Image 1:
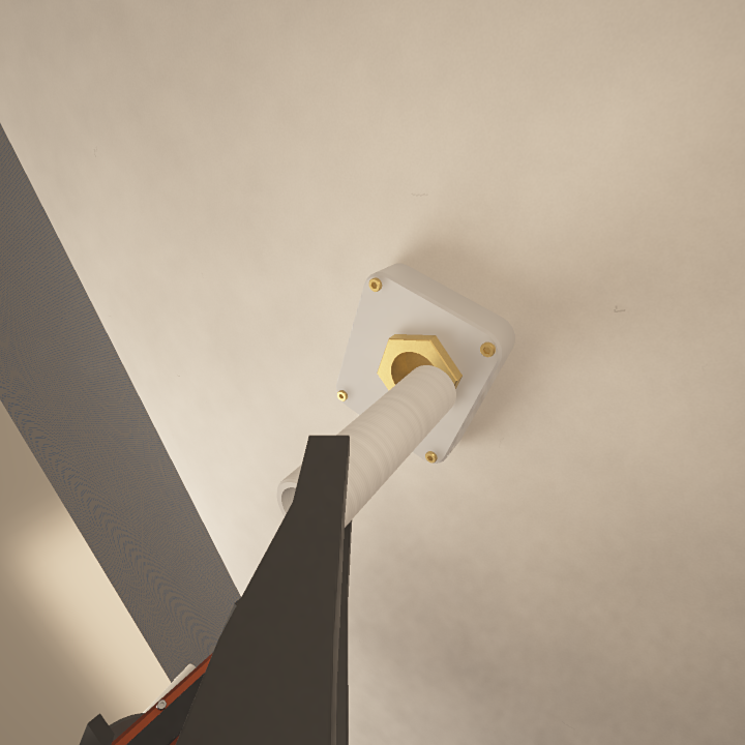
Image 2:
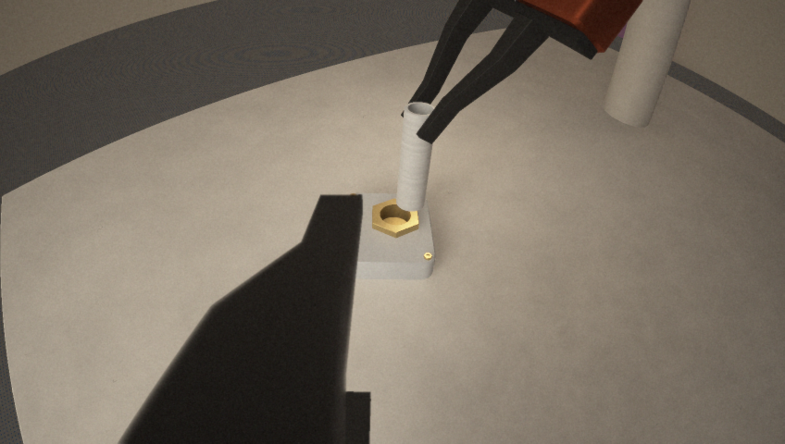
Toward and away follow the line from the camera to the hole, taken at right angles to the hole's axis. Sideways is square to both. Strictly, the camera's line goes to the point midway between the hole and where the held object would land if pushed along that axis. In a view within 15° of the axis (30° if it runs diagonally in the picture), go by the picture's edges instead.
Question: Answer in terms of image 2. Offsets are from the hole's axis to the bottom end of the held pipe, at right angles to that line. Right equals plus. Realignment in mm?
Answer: -9.0 mm
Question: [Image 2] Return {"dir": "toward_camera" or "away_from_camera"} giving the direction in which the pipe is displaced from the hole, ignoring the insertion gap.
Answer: {"dir": "away_from_camera"}
